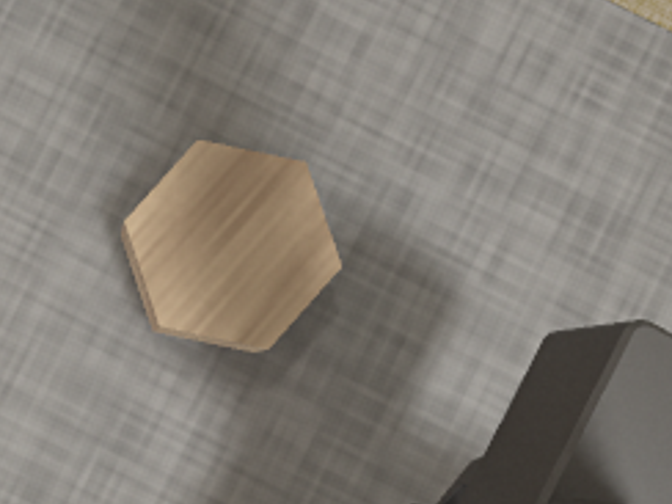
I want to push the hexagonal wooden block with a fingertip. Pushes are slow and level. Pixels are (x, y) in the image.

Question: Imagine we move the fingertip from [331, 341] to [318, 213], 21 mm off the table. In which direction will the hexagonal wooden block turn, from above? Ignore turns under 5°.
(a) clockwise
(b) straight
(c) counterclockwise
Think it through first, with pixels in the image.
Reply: In the image, it goes mostly up.
The center of mass is at [226, 249].
The push's line passes right of the center of mass.
Pushing up, right of the center of mass, turns it counterclockwise.
Answer: c
